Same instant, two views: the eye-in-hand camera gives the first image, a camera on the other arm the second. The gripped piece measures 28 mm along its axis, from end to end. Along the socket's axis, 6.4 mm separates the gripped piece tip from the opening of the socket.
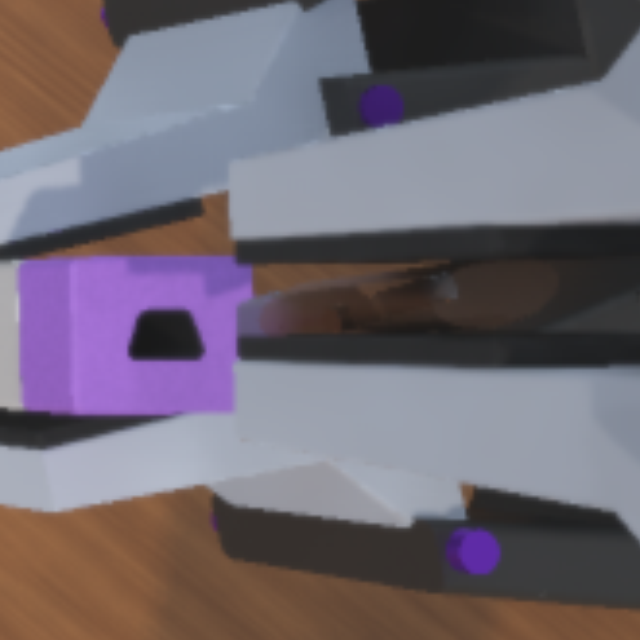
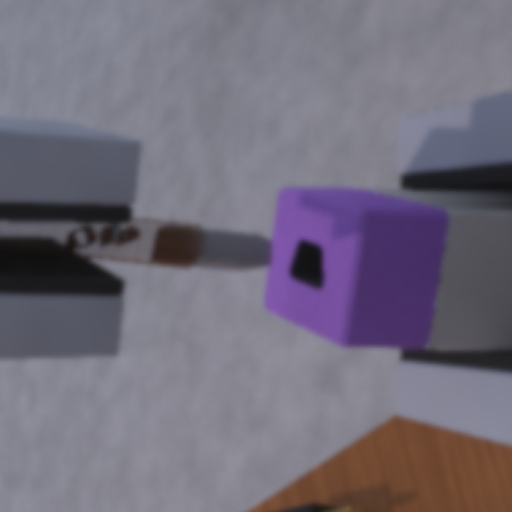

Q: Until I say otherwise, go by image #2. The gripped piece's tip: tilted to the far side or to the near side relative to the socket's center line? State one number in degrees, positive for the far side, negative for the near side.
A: -7

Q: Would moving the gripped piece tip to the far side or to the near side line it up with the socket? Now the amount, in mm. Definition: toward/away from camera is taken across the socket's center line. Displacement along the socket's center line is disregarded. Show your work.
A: Image #2: tip at (264, 254), socket at (307, 263)
Image #1: tip at (259, 317), socket at (165, 335)
Let g be the gap along the axis, d the offset away from image #2's camera, and s the offset downward in image #2
s ≈ -0.9 mm
In image #2 it looks 3.8 mm out along the axis: 0.89 g + 0.46 d = 3.8
In image #1 it looks 6.8 mm out along the axis: 0.58 g - 0.8 d + 0.18 s = 6.8
Solving: g = 6.4 mm, d = -4.1 mm
=> 4.1 mm to the far side

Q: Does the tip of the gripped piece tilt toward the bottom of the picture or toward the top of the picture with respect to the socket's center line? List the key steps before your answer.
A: Tip at (264, 254)
20 mm back along its center line: (63, 232)
If it were straight, that would be at (68, 249)
The difference has a component of 17.1 px toward the top of the picture
At about 9.25 px/mm, that's 17.1 / 9.25 = 1.8 mm
Its back end leans asin(1.8 / 20) = 5° that way, so its tip points toward the bottom of the picture
=> down

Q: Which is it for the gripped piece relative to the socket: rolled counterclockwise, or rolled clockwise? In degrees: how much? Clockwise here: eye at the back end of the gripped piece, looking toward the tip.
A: 16° counterclockwise

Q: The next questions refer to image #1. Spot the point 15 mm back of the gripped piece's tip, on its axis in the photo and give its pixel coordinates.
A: (375, 304)

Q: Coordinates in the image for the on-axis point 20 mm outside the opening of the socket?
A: (340, 337)

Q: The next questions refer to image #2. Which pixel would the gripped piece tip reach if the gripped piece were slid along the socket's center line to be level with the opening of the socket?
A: (329, 255)

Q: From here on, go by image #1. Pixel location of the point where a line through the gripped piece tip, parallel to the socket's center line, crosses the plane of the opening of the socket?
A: (206, 317)

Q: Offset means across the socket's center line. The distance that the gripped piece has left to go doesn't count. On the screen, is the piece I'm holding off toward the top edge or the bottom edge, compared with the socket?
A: top

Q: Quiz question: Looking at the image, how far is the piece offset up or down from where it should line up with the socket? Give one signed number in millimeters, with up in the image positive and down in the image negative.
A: +1.7 mm
